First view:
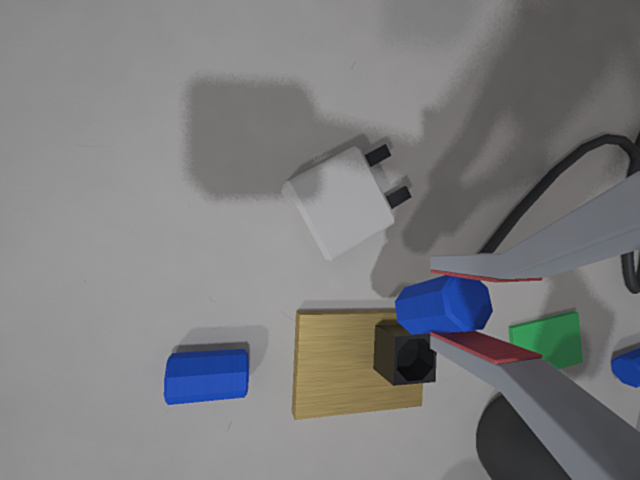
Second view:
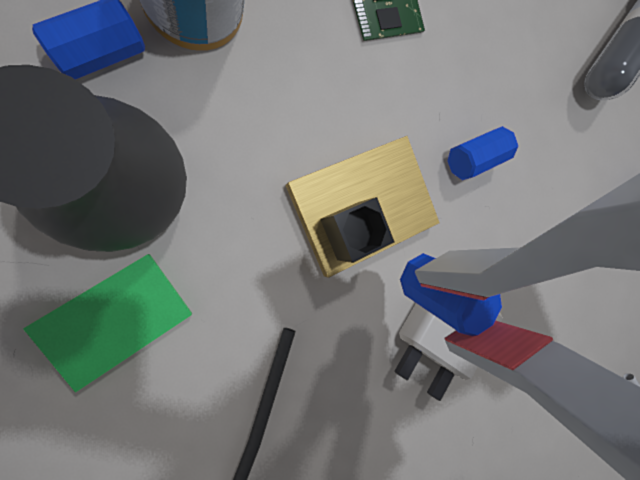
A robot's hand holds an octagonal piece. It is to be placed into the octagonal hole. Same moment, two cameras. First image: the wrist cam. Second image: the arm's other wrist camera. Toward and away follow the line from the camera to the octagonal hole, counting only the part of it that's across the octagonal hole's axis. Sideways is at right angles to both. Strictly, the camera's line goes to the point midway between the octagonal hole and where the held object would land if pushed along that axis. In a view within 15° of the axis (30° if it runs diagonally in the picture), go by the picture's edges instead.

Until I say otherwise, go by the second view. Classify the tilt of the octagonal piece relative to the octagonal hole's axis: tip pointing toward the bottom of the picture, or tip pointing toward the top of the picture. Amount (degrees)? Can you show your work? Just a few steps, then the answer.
Tip at (418, 275)
30 mm back along its center line: (479, 309)
If it were straight, that would be at (473, 285)
The difference has a component of 25.0 px toward the bottom of the picture
At about 3.26 px/mm, that's 25.0 / 3.26 = 7.7 mm
Its back end leans asin(7.7 / 30) = 15° that way, so its tip points toward the top of the picture
=> 15° up

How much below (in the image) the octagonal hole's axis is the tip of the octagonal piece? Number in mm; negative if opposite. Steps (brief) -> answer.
Tip at (418, 275), octagonal hole at (365, 229)
Gap along the axis ≈ 11.3 mm
Pushed straight in, it lands at (403, 272)
Its miss has a component of 40.4 px toward the bottom of the picture
Scale that way ≈ 2.41 px/mm
Offset = 40.4 / 2.41 = 16.8 mm
=> 16.8

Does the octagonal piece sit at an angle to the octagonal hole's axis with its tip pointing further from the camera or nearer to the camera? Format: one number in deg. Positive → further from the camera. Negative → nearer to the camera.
-8

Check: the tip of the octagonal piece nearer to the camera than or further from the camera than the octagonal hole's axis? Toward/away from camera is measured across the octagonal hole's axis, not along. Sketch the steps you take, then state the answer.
The second view: tip at (418, 275), octagonal hole at (365, 229)
The first view: tip at (414, 310), octagonal hole at (415, 359)
Let g be the gap along the axis, d the offset away from the second view's camera, and s the offset downward in the second view
s ≈ 16.8 mm
In the second view it looks 19.2 mm out along the axis: 0.41 g + 0.9 d - 0.13 s = 19.2
In the first view it looks -8.7 mm out along the axis: 0.6 g - 0.8 d - 0.03 s = -8.7
Solving: g = 11.2 mm, d = 18.7 mm
=> Further
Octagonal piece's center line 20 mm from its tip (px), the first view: (447, 304)
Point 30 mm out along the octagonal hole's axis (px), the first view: (464, 389)
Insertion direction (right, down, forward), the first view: [-0.28, 0.00, 0.96]
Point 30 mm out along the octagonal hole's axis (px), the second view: (403, 226)
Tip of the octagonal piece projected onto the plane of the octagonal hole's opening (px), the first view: (399, 304)
